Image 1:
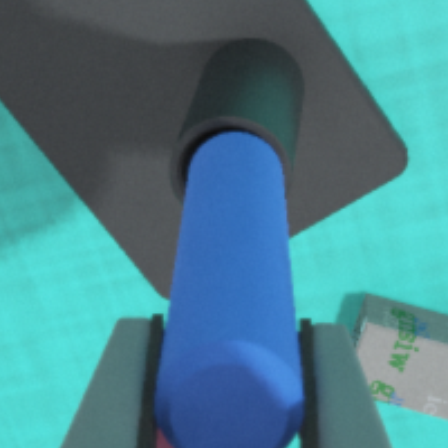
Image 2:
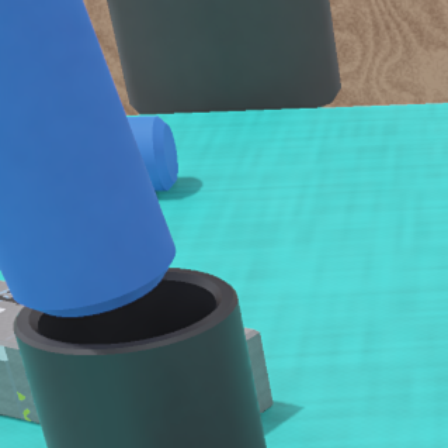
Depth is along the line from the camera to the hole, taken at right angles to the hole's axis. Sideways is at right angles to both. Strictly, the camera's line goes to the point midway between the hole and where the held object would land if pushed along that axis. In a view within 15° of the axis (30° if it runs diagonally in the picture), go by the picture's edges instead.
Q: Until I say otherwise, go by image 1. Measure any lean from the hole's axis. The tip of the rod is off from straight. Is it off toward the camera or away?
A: away
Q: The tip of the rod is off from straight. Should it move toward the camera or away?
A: toward
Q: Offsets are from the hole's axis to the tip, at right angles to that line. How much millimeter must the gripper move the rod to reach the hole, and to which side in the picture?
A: 1.0 mm to the left
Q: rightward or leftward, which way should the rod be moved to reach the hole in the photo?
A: leftward
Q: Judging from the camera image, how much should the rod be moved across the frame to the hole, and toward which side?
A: 1.0 mm toward the left
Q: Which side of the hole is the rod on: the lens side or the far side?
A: the lens side
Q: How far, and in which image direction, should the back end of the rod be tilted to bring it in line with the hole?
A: 4° to the left
